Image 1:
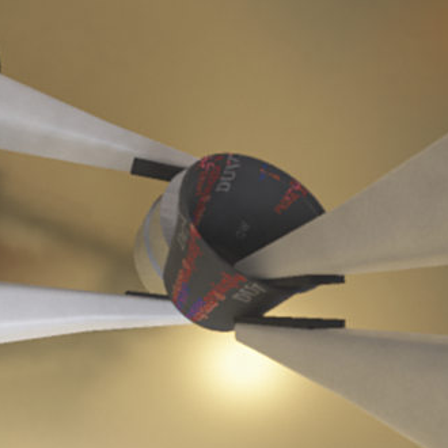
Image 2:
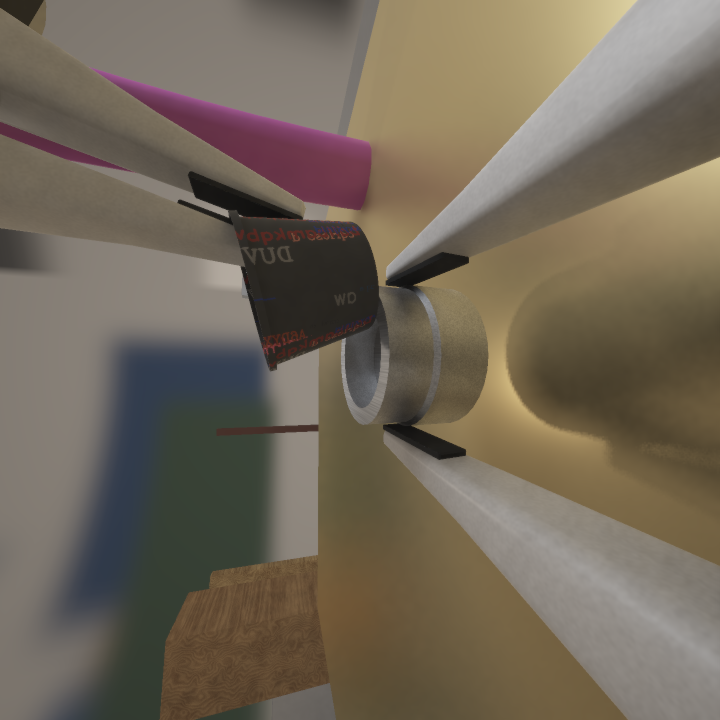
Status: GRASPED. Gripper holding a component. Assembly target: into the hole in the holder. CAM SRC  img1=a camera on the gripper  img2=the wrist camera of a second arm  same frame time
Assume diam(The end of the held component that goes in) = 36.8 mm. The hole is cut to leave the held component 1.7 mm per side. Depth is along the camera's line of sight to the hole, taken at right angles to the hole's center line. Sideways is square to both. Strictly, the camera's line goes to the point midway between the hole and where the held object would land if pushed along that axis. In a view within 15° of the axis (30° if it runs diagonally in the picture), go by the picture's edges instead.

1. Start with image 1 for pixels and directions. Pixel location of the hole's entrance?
(224, 225)
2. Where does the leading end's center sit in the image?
(213, 284)
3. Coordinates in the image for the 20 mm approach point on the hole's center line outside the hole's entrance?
(251, 199)
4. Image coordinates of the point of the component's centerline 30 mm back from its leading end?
(254, 228)
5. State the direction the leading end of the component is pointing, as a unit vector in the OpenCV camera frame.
[-0.35, 0.49, 0.80]
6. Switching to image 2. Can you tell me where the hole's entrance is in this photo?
(359, 354)
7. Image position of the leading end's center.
(354, 279)
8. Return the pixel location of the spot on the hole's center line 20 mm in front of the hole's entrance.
(307, 353)
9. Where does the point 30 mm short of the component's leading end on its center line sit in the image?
(268, 294)
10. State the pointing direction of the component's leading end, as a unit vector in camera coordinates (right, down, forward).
[0.91, -0.25, 0.32]
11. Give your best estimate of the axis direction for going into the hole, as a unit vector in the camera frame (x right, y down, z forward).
[0.95, 0.02, 0.31]
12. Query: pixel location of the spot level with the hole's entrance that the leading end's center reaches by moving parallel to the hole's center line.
(367, 280)
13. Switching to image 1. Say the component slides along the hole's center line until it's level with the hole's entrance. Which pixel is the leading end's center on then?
(208, 288)
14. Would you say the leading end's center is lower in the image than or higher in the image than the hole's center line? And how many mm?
lower, 14.0 mm
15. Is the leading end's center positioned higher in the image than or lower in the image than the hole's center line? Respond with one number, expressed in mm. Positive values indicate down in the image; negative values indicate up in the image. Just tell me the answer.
14.0
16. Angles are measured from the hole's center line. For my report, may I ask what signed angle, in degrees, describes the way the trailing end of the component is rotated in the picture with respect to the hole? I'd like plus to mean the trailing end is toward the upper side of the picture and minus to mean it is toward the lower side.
+12°
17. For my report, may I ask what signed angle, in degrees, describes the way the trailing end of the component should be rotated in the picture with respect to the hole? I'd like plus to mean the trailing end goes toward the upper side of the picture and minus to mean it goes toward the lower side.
-12°
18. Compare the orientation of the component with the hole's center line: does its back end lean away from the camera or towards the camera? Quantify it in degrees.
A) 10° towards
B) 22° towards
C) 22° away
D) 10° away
D
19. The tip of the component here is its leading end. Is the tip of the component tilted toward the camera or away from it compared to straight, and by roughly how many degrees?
Toward the camera, 10°
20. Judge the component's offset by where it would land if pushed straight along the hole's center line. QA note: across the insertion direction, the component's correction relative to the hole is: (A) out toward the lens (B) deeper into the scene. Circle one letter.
B
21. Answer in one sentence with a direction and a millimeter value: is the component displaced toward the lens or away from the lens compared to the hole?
It is displaced 23.7 mm toward the lens.
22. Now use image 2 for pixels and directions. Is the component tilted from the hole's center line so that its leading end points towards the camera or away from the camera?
away
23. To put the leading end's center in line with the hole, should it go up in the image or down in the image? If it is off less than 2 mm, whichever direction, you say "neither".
down
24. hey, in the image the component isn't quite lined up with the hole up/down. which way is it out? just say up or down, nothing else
up
